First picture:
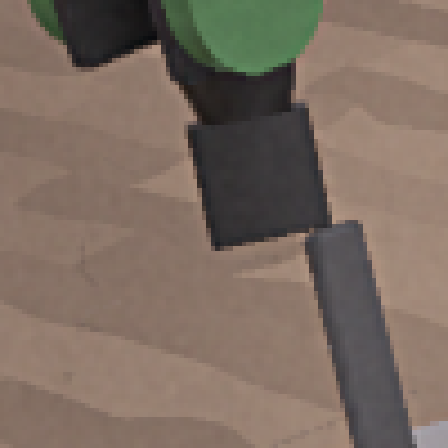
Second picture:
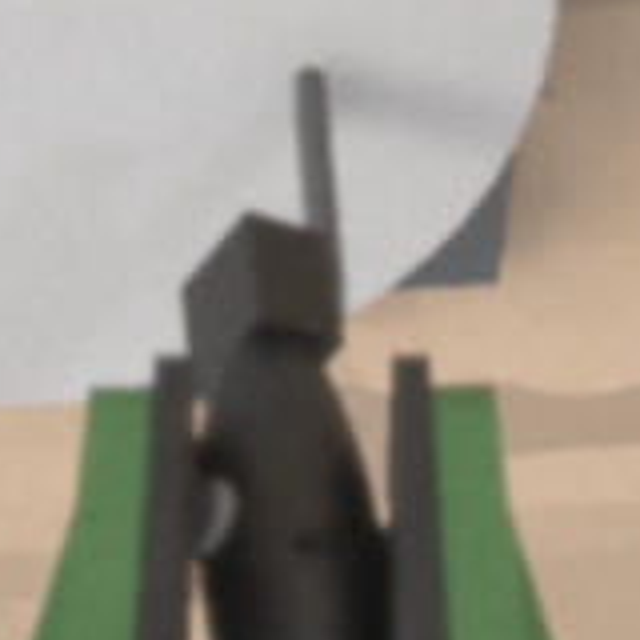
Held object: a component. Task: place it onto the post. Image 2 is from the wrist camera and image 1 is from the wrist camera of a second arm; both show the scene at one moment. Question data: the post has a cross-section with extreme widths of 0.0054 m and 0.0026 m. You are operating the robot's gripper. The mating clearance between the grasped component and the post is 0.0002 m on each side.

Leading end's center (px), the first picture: [272, 234]
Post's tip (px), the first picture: [331, 228]
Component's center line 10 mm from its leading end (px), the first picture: [245, 109]
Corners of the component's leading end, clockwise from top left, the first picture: [212, 240], [331, 216], [333, 227], [211, 252]
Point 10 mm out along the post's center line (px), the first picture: [302, 111]
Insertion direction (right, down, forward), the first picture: [0.18, 0.95, 0.26]
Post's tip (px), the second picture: [328, 310]
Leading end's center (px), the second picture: [252, 259]
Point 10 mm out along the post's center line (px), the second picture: [337, 417]
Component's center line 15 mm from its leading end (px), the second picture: [276, 440]
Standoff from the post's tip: 3 mm
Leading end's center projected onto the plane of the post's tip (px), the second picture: [251, 230]
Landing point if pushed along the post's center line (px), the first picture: [280, 267]
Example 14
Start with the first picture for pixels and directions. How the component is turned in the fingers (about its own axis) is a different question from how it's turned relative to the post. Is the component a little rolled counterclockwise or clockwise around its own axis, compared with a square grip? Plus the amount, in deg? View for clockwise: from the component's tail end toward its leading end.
32° clockwise
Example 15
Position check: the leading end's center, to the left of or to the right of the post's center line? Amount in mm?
5 mm left
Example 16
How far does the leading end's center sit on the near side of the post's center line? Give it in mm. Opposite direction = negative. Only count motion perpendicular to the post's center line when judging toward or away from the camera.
9
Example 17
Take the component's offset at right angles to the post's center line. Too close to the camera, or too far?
Too close.
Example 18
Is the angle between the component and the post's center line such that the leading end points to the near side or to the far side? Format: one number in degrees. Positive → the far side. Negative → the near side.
-5
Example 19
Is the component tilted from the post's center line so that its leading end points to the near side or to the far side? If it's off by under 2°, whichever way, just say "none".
Near side
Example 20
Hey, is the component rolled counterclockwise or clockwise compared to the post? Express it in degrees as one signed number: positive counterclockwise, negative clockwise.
-31
